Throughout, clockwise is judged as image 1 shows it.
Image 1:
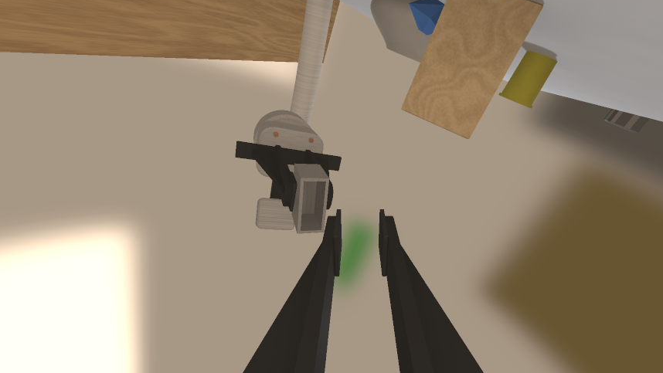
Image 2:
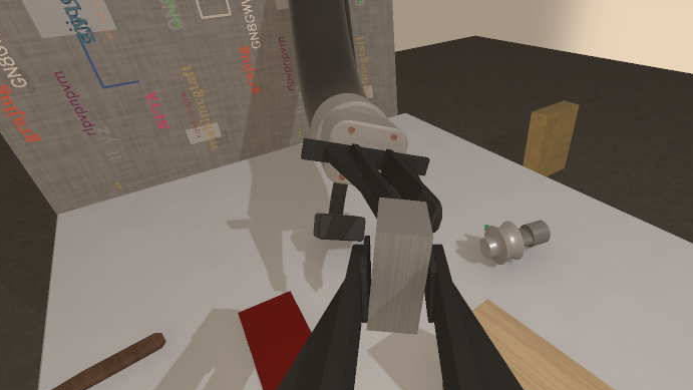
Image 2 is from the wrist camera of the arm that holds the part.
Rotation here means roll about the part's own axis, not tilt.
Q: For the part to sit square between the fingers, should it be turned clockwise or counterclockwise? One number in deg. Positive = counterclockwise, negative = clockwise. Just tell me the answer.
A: -6
